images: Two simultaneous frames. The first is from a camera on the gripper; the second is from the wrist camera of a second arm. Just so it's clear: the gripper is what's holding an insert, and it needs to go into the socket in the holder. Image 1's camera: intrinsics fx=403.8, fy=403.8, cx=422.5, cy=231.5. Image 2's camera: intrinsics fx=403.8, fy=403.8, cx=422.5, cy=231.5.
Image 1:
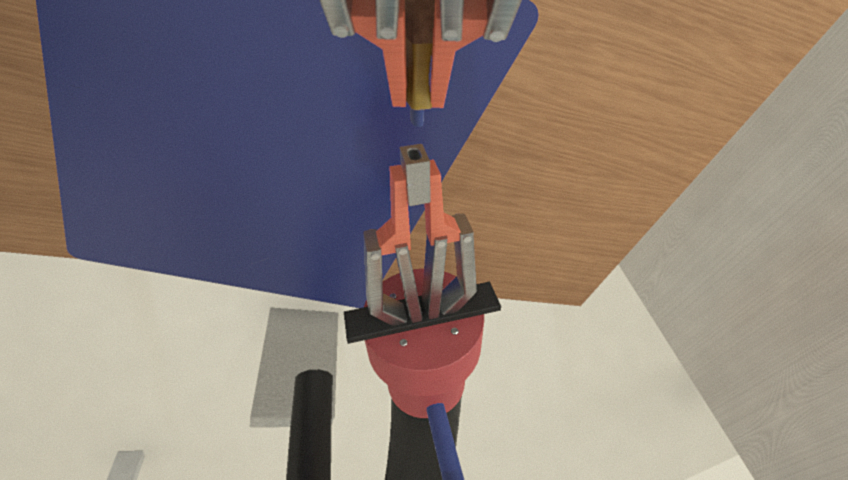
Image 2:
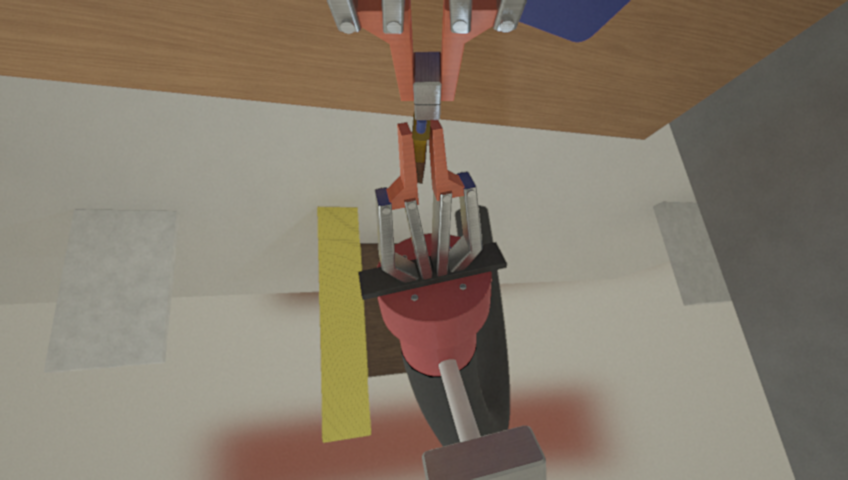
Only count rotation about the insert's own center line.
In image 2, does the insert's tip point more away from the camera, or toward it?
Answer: Toward

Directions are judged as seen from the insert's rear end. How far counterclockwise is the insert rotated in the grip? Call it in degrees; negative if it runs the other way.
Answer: 17
